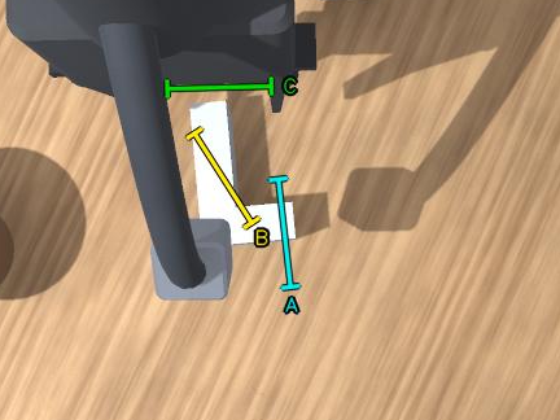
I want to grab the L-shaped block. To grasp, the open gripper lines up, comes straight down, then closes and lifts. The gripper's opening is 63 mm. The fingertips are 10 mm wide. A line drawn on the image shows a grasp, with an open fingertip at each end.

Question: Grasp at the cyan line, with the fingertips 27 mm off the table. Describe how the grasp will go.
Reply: It's held firmly, and lifts cleanly.
